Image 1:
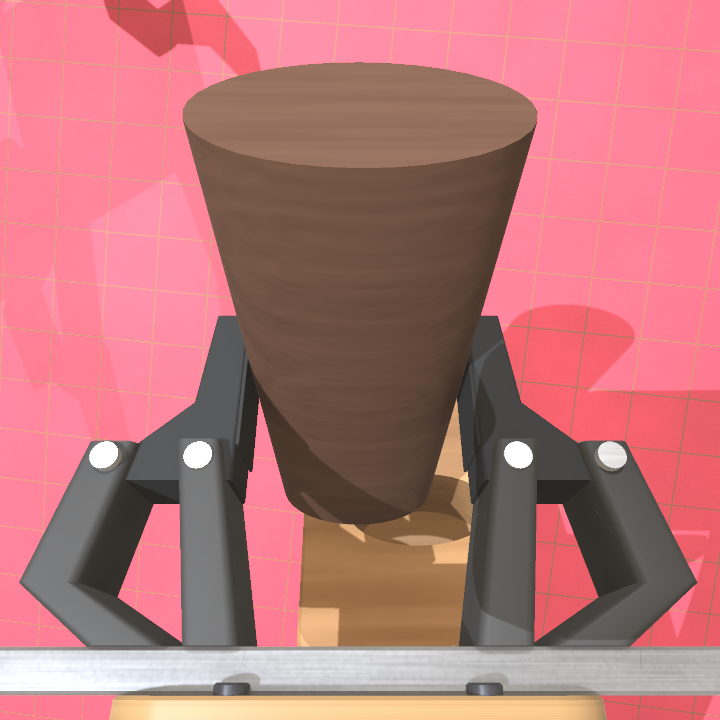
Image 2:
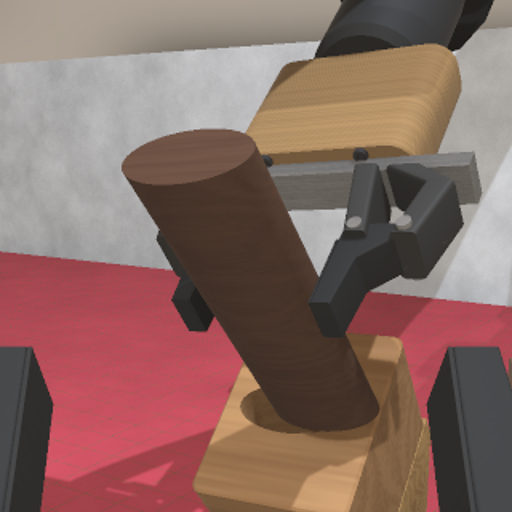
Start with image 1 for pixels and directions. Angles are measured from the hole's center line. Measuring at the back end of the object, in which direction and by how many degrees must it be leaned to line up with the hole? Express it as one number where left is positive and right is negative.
+5°

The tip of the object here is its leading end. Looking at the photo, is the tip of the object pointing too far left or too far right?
It's pointing too far left.

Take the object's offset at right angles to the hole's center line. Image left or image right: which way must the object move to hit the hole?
Image right

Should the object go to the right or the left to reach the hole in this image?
The right

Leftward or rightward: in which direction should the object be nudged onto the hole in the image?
Rightward

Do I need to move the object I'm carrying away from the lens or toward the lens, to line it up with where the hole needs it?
I need to move it toward the lens.
